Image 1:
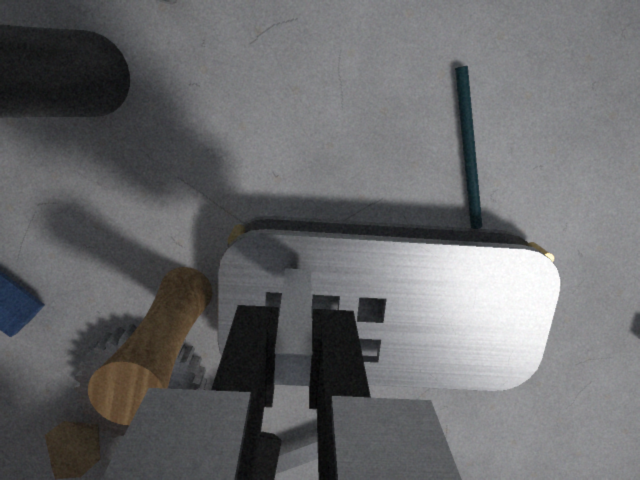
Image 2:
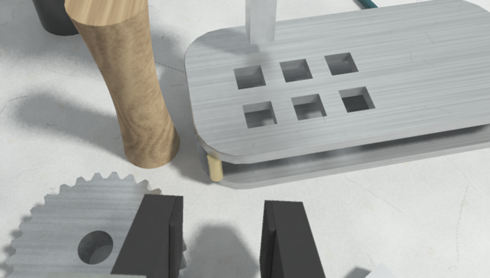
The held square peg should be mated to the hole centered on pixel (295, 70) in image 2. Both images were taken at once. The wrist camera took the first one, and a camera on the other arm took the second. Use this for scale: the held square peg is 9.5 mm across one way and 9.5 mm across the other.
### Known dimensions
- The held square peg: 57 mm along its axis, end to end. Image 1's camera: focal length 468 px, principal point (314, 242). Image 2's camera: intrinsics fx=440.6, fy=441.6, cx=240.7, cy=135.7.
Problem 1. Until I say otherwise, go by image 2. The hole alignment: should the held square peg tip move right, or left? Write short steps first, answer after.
Tip at (259, 35), hole at (295, 70)
Gap along the axis ≈ 7.5 mm
Pushed straight in, it lands at (259, 49)
Its miss has a component of 38.5 px left
Scale that way ≈ 2.52 px/mm
Offset = 38.5 / 2.52 = 15.3 mm
Answer: right

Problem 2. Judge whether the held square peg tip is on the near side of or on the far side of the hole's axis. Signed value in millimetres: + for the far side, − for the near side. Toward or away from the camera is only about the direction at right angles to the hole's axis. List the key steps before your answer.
Image 2: tip at (259, 35), hole at (295, 70)
Image 1: tip at (297, 280), hole at (325, 307)
Let g be the gap along the axis, d the offset away from image 2's camera, and s the offset to the right in image 2
s ≈ -15.3 mm
In image 2 it looks 11.9 mm out along the axis: 0.69 g + 0.72 d + 0.05 s = 11.9
In image 1 it looks -10.6 mm out along the axis: 0.45 g - 0.81 d + 0.38 s = -10.6
Solving: g = 7.7 mm, d = 10.2 mm
Answer: 10.2

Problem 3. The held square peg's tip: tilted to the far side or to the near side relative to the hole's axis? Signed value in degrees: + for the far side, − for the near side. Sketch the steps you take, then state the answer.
Tip at (259, 35)
10 mm back along its center line: (260, 14)
If it were straight, that would be at (260, 14)
The difference has a component of 0.0 px to the far side
At about 1.79 px/mm, that's 0.0 / 1.79 = 0.0 mm
Its rear end leans asin(0.0 / 10) = 0° that way
Answer: 0

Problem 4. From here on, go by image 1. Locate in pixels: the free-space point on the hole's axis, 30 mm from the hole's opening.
(328, 348)

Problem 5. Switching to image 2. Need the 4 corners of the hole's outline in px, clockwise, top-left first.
(279, 62), (305, 58), (313, 78), (285, 82)

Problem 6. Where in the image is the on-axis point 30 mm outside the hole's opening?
(304, 8)

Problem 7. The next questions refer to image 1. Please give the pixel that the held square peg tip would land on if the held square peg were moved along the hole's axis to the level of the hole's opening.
(297, 272)
